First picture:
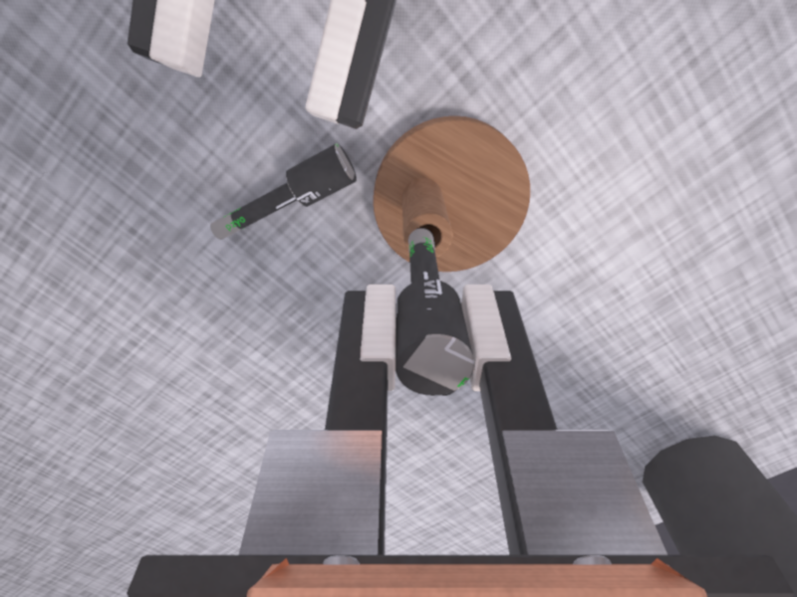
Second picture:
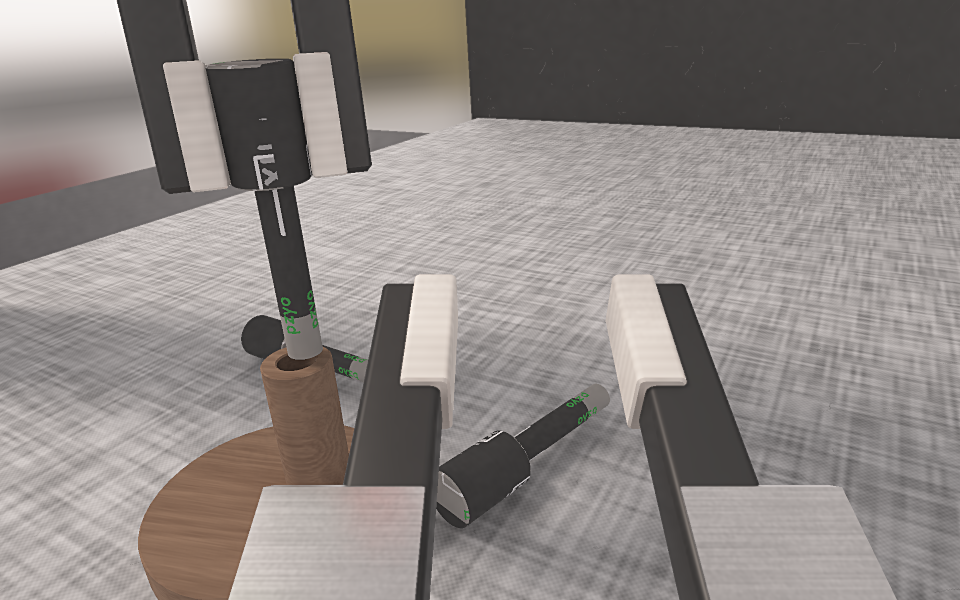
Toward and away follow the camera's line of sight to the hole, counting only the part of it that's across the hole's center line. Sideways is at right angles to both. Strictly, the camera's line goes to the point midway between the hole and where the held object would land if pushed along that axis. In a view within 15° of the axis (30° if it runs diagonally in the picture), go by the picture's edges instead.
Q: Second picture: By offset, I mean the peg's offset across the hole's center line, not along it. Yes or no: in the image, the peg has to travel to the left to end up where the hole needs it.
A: Yes
